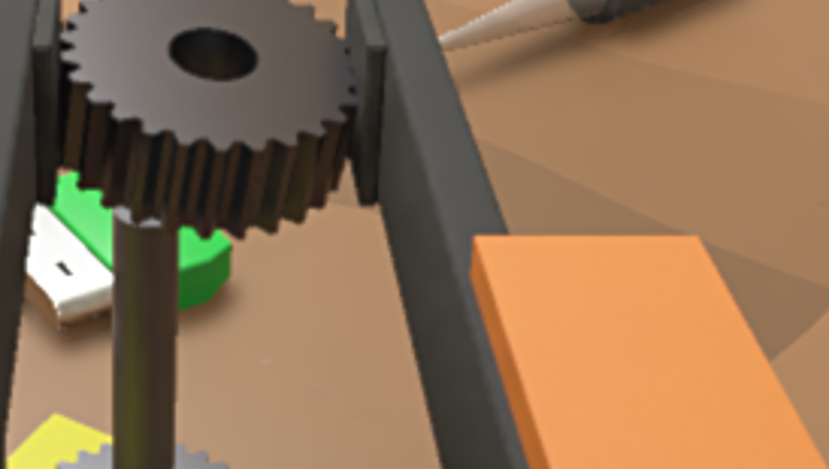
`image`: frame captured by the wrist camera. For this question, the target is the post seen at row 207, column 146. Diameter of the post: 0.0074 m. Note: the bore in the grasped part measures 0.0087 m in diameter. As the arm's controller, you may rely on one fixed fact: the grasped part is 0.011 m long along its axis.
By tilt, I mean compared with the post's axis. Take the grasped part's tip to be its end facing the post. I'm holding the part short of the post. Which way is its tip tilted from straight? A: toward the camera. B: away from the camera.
B

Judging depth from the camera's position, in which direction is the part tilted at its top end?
Toward the camera's position

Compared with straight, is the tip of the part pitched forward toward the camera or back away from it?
The tip is pitched back away from the camera.

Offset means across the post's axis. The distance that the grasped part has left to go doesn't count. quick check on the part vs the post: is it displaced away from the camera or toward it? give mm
toward the camera, 12.3 mm

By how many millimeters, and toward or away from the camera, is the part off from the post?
12.3 mm toward the camera.

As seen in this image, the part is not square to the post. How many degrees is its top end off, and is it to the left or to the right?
6.5 degrees, to the right

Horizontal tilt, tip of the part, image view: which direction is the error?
Left

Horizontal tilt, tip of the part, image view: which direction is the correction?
Right

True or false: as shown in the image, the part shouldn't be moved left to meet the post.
False

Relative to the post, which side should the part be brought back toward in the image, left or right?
Left

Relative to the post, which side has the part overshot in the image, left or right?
Right
